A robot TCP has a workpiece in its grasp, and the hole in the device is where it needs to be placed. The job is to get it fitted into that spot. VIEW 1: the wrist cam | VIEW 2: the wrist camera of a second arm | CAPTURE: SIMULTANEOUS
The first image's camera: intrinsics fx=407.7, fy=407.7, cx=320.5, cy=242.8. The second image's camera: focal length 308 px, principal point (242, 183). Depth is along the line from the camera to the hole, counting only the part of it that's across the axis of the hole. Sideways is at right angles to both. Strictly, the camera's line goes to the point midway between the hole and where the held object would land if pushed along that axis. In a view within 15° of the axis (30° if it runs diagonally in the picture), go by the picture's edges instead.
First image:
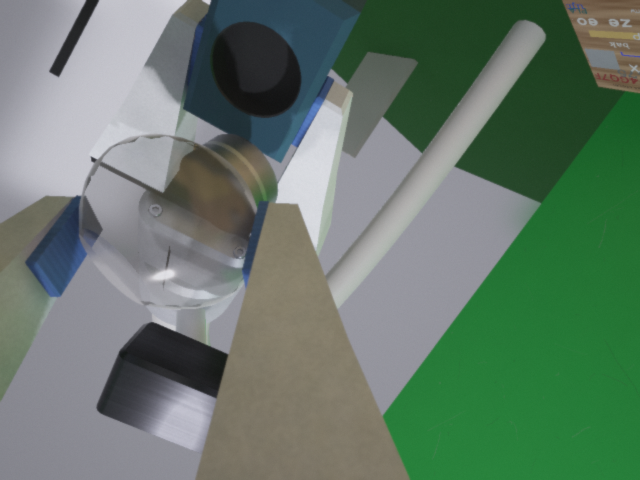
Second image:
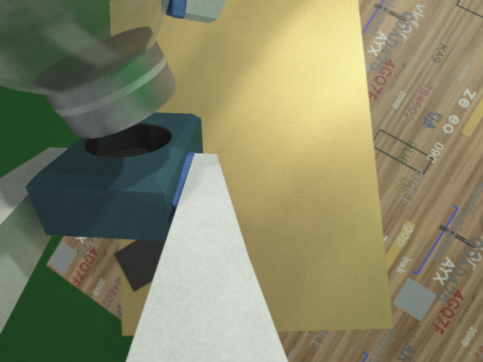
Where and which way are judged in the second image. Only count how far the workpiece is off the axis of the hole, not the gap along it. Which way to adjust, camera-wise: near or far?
Far.
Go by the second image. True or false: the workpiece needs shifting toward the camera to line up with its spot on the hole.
False
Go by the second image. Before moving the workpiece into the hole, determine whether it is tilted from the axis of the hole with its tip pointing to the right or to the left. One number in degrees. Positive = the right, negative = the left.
20.5
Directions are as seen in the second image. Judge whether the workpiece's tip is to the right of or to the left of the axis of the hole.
right
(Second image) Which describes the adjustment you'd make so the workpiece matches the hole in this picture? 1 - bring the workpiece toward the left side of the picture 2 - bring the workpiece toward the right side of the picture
1
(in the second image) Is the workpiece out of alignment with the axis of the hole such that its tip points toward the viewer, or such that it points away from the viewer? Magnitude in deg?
0.7° away
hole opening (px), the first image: (255, 73)
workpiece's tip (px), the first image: (245, 173)
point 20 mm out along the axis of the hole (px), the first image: (223, 112)
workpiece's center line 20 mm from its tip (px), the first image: (184, 217)
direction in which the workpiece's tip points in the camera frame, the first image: [0.55, -0.59, 0.60]
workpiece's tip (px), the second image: (127, 107)
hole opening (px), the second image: (129, 138)
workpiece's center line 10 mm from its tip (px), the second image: (96, 57)
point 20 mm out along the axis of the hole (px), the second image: (113, 58)
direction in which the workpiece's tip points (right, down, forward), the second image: [0.31, 0.72, 0.62]
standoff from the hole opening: 14.2 mm
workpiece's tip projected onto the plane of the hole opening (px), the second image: (139, 170)
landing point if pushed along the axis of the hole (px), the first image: (263, 143)
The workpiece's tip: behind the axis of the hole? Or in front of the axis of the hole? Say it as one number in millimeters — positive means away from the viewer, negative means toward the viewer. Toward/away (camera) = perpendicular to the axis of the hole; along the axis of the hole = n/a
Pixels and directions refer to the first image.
15.0
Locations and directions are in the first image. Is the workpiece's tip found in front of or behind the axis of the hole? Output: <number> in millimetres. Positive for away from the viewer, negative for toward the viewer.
15.0
